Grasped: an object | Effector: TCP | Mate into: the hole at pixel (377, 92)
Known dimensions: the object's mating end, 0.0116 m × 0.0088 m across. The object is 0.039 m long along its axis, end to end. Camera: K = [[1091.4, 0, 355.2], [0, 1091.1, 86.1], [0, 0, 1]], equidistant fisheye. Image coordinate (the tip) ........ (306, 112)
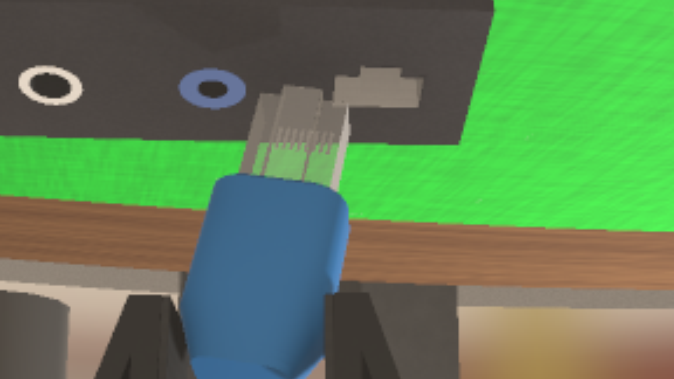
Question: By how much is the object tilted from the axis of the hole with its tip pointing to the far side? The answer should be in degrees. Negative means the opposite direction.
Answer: 3
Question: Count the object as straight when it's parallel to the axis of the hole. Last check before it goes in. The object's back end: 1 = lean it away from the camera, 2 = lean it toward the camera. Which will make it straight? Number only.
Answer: 1
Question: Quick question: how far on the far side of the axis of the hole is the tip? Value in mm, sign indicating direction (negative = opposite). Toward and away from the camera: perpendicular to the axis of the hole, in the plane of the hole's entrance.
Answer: -5.0
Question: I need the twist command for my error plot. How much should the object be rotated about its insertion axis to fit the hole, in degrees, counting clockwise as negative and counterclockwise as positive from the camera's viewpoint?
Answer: -6°
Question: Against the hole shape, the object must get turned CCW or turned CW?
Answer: CW
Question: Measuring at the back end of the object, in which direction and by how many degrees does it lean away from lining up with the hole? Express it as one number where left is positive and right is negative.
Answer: +11°
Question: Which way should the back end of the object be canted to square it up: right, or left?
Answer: It should be canted right.
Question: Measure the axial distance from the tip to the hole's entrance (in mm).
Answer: 6.6 mm
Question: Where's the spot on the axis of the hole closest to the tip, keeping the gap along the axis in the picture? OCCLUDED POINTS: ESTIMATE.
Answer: (379, 131)
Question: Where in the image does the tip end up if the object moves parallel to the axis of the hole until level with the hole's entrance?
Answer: (306, 72)
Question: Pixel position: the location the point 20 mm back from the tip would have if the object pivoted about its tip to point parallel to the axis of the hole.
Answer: (306, 246)
